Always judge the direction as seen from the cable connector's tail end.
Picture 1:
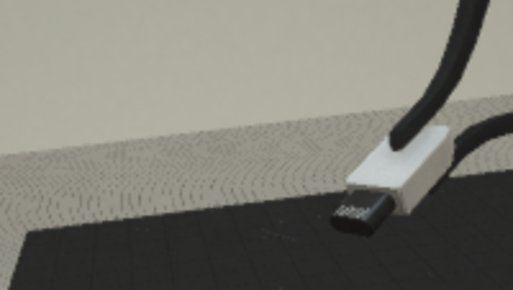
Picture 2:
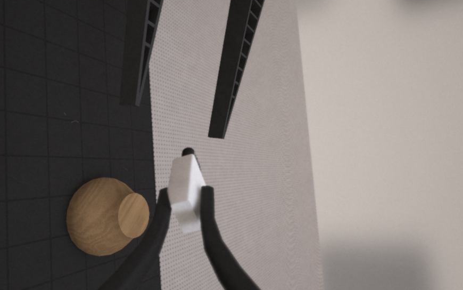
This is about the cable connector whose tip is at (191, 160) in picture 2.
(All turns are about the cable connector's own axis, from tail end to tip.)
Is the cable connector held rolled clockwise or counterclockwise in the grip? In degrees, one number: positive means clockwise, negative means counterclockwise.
-15
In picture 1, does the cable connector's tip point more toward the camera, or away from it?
toward
